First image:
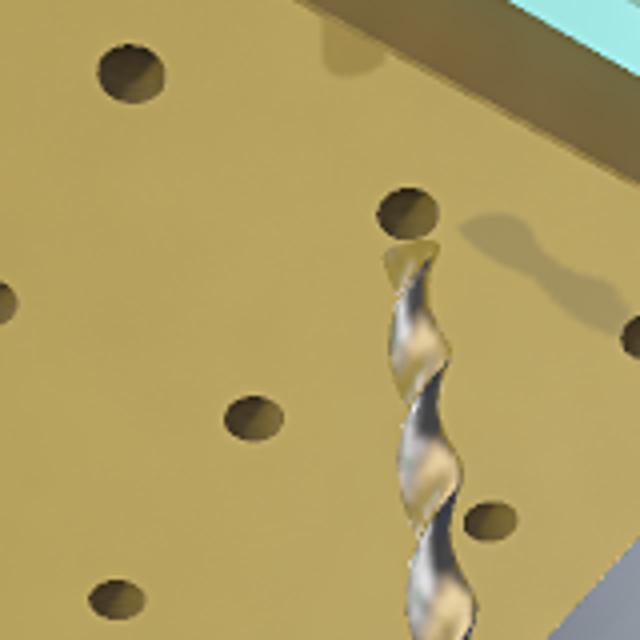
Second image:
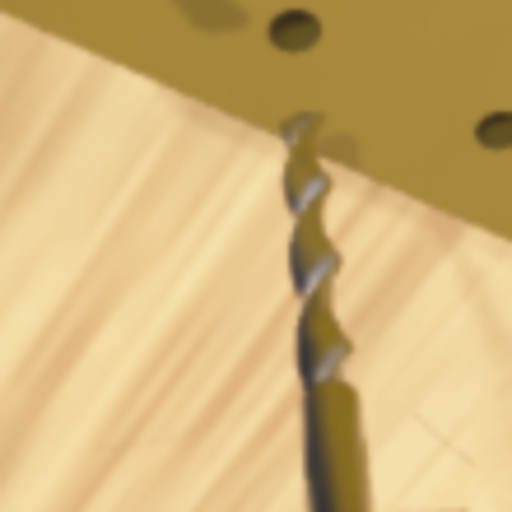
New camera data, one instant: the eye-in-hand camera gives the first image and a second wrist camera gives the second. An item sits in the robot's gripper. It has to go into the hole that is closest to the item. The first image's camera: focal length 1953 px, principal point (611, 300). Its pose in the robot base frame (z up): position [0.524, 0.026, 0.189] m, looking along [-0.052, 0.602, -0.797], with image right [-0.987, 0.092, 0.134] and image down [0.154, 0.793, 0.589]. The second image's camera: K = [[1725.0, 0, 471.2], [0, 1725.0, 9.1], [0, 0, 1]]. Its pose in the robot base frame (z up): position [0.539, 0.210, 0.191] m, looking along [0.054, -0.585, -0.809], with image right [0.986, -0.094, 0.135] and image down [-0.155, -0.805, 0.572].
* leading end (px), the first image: (411, 251)
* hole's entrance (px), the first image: (408, 214)
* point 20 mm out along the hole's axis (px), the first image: (422, 367)
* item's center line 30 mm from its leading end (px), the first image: (438, 563)
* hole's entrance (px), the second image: (294, 31)
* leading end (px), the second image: (302, 122)
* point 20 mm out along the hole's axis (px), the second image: (306, 166)
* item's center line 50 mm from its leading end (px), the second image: (340, 508)
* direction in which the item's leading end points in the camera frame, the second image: [-0.14, -0.45, 0.88]
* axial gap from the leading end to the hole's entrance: 10 mm
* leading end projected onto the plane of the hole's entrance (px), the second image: (296, 58)
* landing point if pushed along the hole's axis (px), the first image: (405, 181)
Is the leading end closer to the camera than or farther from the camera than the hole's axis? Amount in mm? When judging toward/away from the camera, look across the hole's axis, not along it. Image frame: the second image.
farther, 3 mm
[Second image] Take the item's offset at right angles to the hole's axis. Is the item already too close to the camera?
No
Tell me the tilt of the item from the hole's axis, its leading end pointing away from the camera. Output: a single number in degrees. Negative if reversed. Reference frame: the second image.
+7.9
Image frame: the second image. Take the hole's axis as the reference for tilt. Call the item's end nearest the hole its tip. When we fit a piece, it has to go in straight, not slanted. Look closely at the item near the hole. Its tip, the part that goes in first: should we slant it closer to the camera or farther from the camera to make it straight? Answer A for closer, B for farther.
A
